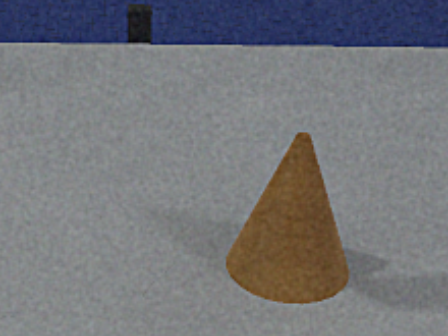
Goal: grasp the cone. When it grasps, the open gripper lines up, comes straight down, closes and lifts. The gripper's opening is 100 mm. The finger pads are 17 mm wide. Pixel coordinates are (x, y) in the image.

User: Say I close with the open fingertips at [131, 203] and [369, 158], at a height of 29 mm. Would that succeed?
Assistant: No
